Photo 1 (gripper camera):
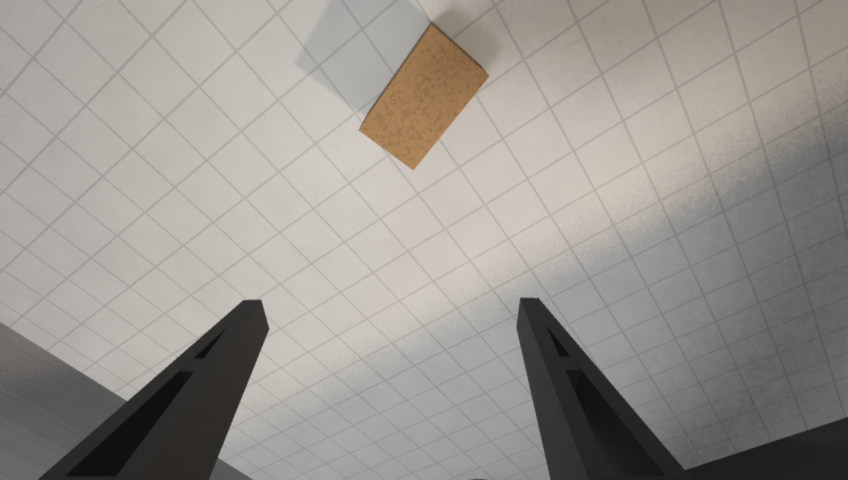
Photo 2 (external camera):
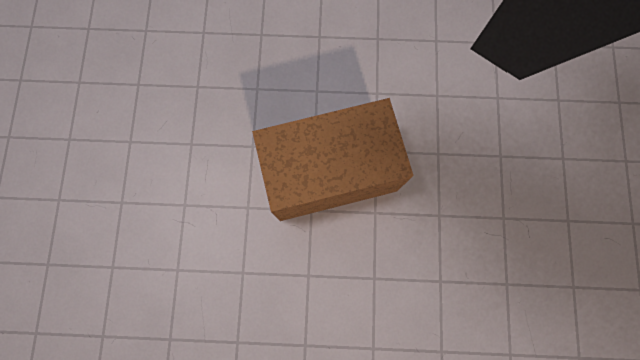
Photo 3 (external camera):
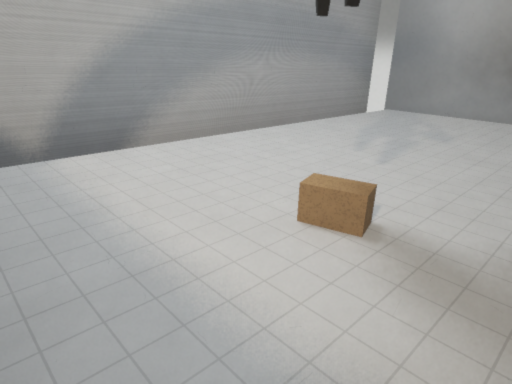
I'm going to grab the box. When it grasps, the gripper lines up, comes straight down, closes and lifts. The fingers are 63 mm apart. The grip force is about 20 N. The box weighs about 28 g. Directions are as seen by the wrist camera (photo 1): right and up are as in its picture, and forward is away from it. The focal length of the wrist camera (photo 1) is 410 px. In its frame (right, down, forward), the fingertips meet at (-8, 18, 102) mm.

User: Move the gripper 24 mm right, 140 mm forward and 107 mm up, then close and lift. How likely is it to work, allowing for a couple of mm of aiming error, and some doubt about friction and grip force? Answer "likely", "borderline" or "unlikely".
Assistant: unlikely

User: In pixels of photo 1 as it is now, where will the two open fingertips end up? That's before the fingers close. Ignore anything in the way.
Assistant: (397, 91) and (504, 89)

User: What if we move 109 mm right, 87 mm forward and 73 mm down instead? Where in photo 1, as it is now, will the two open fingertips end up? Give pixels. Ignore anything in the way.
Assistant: (574, 438) and (712, 438)

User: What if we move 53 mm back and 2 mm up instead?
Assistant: (93, 379) and (622, 377)

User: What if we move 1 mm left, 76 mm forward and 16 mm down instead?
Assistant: (331, 319) and (475, 318)

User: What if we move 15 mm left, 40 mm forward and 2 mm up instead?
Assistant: (267, 287) and (449, 286)

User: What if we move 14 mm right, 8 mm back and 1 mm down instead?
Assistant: (312, 326) and (585, 325)

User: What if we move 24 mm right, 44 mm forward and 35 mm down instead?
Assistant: (380, 390) and (558, 390)

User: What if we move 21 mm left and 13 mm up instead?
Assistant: (182, 263) and (434, 260)
